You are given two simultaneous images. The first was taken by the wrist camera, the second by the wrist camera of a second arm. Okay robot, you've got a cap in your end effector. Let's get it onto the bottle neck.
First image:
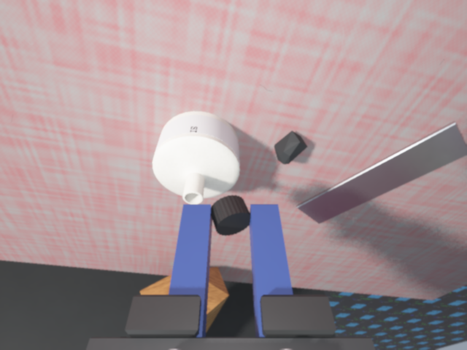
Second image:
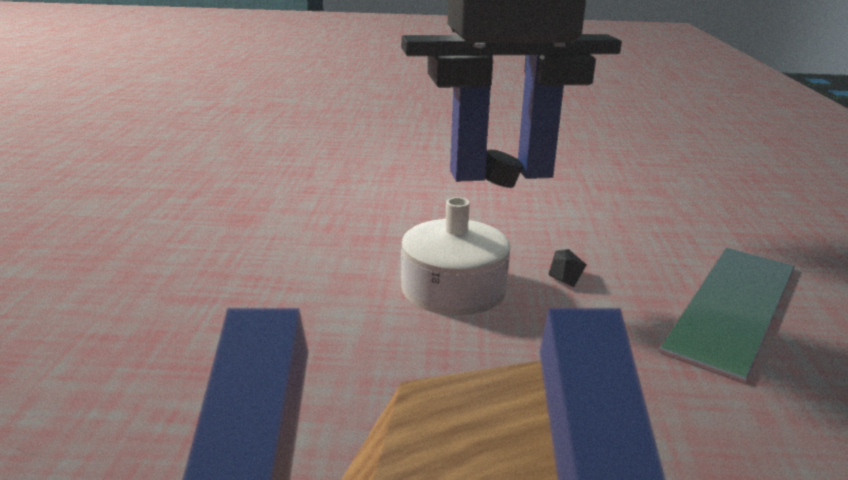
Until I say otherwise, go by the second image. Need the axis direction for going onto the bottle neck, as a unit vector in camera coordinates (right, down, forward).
[-0.02, 0.90, 0.44]
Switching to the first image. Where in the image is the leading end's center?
(227, 207)
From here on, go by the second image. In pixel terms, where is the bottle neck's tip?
(458, 201)
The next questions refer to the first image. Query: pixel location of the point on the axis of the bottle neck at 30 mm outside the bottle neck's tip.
(186, 248)
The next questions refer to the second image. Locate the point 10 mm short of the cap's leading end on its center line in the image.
(504, 159)
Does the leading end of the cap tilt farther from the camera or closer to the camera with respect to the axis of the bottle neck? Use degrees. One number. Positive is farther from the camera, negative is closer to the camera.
-4
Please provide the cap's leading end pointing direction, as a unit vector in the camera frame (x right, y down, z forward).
[-0.34, 0.86, 0.39]
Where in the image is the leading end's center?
(496, 179)
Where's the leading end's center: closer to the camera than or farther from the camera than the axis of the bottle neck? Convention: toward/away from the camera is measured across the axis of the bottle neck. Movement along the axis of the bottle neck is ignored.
Farther
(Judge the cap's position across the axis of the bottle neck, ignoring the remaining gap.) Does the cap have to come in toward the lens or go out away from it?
in
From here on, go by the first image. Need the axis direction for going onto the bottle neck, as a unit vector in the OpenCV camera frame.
[0.00, -0.71, 0.70]
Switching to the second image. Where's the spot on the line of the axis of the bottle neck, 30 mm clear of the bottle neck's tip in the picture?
(461, 139)
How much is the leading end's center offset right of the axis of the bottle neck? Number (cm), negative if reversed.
1.72
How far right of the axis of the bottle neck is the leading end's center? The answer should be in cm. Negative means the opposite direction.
1.72
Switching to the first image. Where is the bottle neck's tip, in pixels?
(192, 198)
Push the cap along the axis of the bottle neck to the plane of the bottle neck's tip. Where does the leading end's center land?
(227, 193)
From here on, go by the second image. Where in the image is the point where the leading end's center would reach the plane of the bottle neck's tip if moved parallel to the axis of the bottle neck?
(495, 196)
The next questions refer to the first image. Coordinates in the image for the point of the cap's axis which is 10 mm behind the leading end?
(233, 222)
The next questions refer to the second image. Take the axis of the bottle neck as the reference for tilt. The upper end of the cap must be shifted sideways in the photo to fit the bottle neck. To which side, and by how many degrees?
Left, 18°
